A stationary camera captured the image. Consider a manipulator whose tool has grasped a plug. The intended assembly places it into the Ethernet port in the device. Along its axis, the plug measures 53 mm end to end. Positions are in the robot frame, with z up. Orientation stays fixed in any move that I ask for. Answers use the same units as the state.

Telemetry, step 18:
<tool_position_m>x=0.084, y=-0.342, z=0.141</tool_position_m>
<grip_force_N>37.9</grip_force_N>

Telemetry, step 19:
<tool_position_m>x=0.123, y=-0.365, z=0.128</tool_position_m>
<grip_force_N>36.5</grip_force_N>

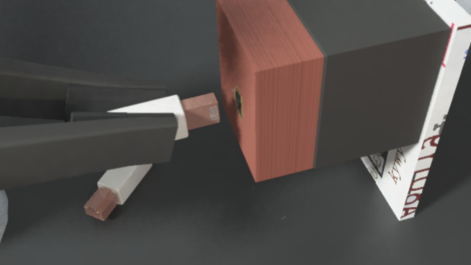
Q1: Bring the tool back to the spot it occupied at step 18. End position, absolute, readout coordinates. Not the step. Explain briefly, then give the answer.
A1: Now at x=0.123, y=-0.365, z=0.128
Move by x=-0.039, y=0.023, z=0.013
x: 0.123 - 0.039 = 0.084
y: -0.365 + 0.023 = -0.342
z: 0.128 + 0.013 = 0.141
Answer: x=0.084, y=-0.342, z=0.141
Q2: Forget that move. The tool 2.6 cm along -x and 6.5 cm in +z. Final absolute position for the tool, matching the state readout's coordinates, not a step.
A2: x=0.097, y=-0.365, z=0.193
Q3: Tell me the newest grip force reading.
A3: 36.5 N
